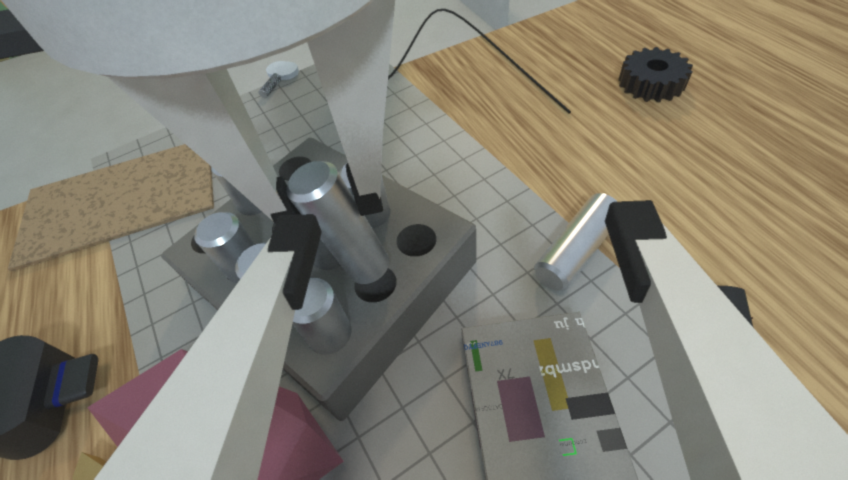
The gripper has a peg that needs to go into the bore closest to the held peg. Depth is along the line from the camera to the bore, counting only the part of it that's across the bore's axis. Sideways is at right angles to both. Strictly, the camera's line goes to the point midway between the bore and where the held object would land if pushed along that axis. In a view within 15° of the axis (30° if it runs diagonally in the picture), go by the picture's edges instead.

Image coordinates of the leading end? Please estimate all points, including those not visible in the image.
(370, 267)
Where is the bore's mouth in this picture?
(375, 283)
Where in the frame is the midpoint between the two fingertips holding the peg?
(331, 216)
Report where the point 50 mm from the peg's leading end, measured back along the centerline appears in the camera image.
(322, 197)
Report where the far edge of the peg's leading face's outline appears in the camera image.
(365, 254)
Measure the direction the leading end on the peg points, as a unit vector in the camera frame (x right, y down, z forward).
[0.27, 0.58, 0.77]
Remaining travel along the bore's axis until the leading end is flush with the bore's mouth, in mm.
8 mm
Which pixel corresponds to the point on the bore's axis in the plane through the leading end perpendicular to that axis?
(372, 274)
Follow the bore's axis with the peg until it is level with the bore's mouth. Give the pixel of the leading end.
(373, 276)
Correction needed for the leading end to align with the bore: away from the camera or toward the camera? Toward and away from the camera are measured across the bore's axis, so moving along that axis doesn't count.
toward
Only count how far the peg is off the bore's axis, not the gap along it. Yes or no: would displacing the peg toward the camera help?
Yes
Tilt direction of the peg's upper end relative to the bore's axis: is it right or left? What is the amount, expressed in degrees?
left, 9°
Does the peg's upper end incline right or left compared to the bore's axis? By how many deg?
left, 9°
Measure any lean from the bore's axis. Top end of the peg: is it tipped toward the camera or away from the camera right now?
away
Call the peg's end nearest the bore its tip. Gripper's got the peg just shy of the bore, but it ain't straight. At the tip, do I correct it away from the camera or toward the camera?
Away
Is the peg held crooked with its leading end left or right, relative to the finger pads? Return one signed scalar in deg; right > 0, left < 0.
9
